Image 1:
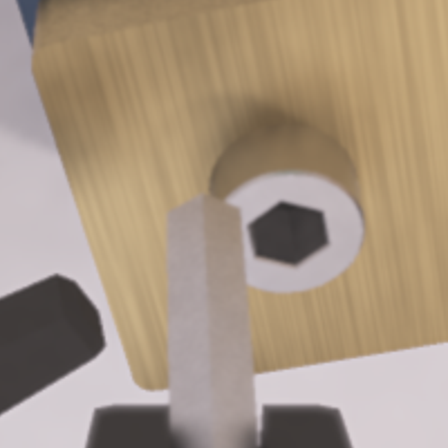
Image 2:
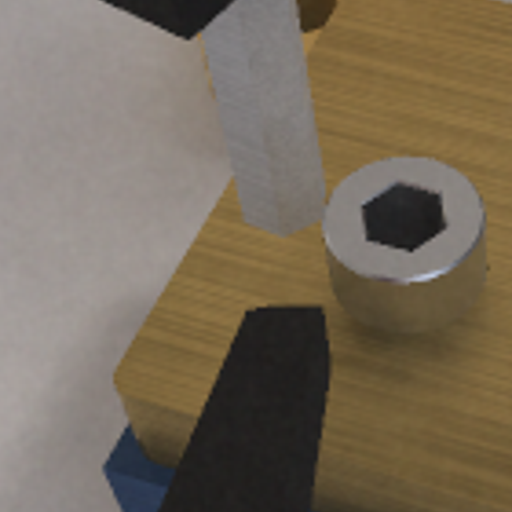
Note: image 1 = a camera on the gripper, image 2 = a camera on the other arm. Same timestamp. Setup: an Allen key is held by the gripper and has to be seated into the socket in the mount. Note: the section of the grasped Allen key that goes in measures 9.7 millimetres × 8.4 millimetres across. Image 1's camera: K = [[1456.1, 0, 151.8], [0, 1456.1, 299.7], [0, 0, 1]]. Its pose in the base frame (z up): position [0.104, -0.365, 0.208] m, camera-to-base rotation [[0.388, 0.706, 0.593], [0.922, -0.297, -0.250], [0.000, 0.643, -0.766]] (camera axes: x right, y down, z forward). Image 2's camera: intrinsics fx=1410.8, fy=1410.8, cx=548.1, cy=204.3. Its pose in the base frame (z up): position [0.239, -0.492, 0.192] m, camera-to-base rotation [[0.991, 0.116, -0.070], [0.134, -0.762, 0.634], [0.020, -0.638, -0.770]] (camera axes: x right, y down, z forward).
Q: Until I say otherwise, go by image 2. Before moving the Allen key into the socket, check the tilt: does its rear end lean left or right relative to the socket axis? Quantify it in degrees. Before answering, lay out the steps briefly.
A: Tip at (285, 206)
20 mm back along its center line: (260, 75)
If it were straight, that would be at (260, 75)
The difference has a component of 0.0 px right
At about 10.45 px/mm, that's 0.0 / 10.45 = 0.0 mm
Its rear end leans asin(0.0 / 20) = 0° that way
Answer: 0°
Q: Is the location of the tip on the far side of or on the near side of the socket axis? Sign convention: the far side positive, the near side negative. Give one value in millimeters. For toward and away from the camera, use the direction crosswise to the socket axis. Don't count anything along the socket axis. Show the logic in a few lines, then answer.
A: Image 2: tip at (285, 206), socket at (404, 215)
Image 1: tip at (204, 224), socket at (288, 235)
Let g be the gap along the axis, d the offset away from image 2's camera, and s the offset to the right in image 2
s ≈ -12.8 mm
In image 2 it looks 2.2 mm out along the axis: 0.63 g + 0.77 d + 0.05 s = 2.2
In image 1 it looks -2.4 mm out along the axis: 0.61 g - 0.43 d + 0.66 s = -2.4
Solving: g = 7.9 mm, d = -2.8 mm
Answer: -2.8
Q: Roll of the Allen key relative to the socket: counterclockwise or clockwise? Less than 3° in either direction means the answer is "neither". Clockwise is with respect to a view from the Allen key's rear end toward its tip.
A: clockwise
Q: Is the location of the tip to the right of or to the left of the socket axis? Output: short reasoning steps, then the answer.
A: Tip at (285, 206), socket at (404, 215)
Gap along the axis ≈ 7.8 mm
Pushed straight in, it lands at (294, 250)
Its miss has a component of 113.5 px left
Scale that way ≈ 8.88 px/mm
Offset = 113.5 / 8.88 = 12.8 mm
Answer: left
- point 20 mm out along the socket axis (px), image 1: (301, 344)
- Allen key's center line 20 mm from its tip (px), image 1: (210, 339)
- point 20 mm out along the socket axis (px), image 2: (392, 93)
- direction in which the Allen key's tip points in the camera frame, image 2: [-0.02, 0.64, 0.77]
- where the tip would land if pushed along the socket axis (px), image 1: (202, 184)
